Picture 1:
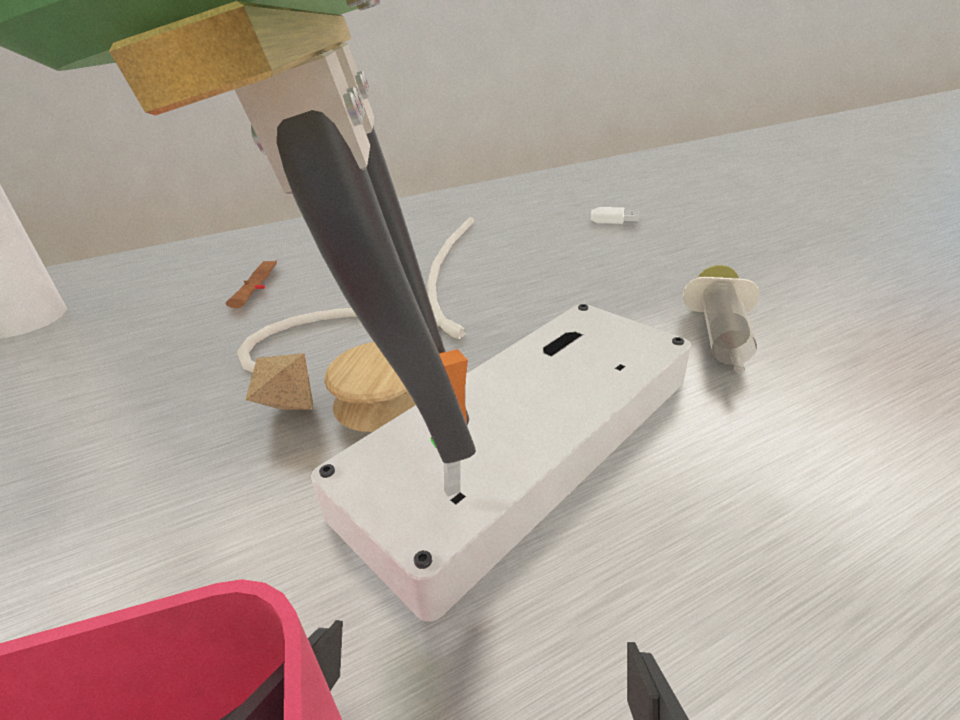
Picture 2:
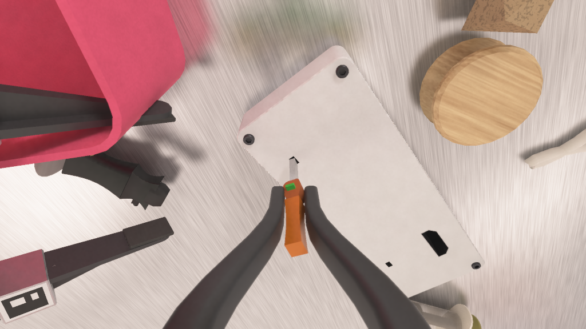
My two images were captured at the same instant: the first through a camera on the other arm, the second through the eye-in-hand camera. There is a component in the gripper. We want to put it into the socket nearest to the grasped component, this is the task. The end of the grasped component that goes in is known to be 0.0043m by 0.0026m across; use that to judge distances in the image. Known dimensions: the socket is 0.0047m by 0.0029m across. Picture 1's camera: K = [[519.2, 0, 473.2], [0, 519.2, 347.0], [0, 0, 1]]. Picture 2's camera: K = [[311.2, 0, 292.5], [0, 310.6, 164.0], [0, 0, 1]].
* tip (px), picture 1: [452, 491]
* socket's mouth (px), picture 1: [458, 498]
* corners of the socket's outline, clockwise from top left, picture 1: [449, 500], [460, 491], [466, 496], [455, 505]
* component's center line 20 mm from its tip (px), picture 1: [451, 443]
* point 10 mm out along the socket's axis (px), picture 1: [455, 476]
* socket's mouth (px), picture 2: [294, 160]
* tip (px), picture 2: [293, 162]
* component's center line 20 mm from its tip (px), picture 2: [294, 190]
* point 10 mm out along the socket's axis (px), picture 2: [294, 172]
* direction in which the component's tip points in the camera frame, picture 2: [-0.02, -0.60, 0.80]
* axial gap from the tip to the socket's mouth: 3.6 mm
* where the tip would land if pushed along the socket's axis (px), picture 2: [293, 158]
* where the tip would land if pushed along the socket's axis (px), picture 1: [453, 499]
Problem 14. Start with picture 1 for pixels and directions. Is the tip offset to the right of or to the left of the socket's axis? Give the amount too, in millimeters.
1.6 mm left
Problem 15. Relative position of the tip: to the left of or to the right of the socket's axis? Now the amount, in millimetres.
1.6 mm left
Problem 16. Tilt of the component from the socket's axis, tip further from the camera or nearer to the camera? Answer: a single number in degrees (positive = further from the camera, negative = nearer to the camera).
-1.0
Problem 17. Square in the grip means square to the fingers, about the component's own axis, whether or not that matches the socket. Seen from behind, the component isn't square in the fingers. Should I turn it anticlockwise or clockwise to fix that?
clockwise
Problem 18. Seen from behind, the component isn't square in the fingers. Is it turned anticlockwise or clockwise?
anticlockwise
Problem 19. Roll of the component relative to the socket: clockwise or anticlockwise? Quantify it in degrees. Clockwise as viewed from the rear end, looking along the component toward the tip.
17.2° clockwise
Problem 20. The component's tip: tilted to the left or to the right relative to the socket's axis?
left
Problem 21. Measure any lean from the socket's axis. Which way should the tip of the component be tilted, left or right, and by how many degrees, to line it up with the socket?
Right, 4.3 degrees
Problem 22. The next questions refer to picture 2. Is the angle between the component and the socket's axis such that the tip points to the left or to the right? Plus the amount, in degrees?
0.9° left
